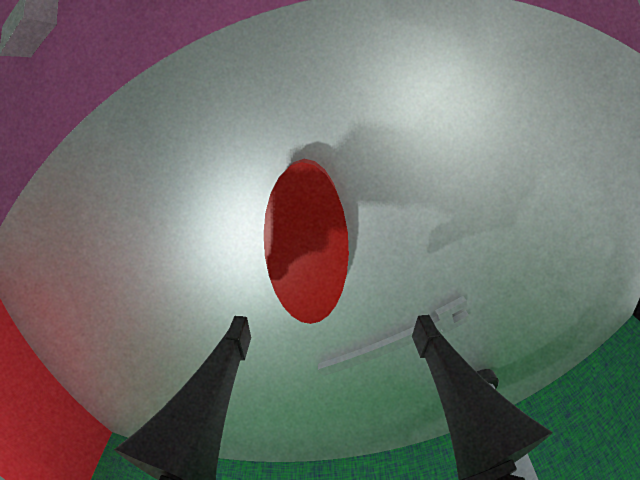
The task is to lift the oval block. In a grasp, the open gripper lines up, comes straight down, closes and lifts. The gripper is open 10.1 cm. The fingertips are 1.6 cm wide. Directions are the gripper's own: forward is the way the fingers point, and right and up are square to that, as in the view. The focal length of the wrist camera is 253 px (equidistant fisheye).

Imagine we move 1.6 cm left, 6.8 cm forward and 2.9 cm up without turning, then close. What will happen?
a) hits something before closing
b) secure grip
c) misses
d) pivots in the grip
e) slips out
b
